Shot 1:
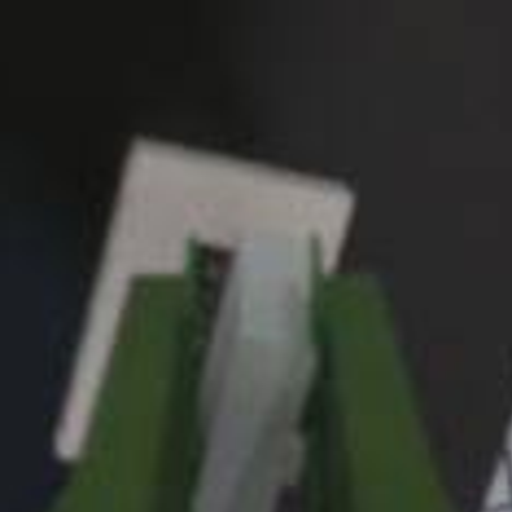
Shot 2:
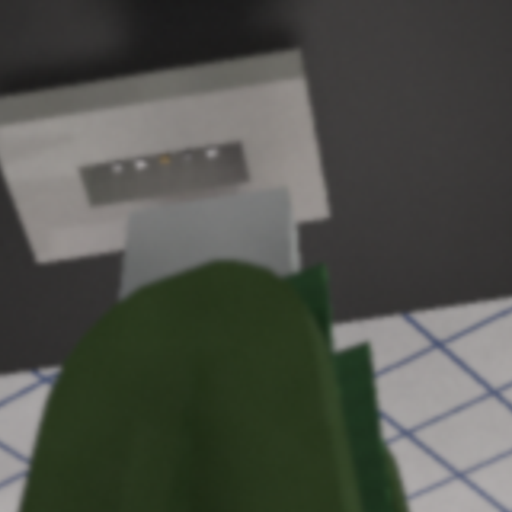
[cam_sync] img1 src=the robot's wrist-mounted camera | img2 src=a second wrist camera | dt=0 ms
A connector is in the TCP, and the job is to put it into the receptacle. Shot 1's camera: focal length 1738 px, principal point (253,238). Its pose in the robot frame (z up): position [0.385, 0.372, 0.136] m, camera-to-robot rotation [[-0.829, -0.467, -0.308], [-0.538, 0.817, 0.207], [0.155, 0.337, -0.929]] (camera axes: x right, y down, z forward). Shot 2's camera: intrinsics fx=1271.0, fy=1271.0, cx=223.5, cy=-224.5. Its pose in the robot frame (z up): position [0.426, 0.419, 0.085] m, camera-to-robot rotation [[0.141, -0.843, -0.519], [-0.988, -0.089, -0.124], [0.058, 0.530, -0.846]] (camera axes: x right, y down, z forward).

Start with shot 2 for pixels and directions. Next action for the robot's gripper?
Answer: Swing the connector's tail end 3 degrees to the right and 8 degrees away from the viewer, pivoting on its tip. Move the connector 0.38 cm to the left and 0.17 cm toward the viewer. Then push it straight in.

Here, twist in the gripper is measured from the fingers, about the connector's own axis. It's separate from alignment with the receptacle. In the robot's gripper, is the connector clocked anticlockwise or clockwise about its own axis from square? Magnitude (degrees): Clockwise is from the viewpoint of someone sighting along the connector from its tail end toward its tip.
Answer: 14 degrees clockwise
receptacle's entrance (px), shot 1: (204,329)
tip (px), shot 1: (250,309)
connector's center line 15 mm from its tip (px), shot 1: (249,392)
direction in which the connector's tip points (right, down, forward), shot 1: [0.00, -0.33, 0.94]
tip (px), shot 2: (212,217)
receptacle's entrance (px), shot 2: (164,174)
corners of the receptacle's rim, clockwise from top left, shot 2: (77,166), (241,140), (250,182), (90,207)
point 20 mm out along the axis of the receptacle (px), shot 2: (170,404)
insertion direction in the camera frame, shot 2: [-0.06, -0.53, 0.85]
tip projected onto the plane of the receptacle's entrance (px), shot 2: (210,186)
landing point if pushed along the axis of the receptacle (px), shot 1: (243,293)

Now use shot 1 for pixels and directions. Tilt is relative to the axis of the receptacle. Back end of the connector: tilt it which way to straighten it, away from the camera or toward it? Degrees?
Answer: Away from the camera, 3°
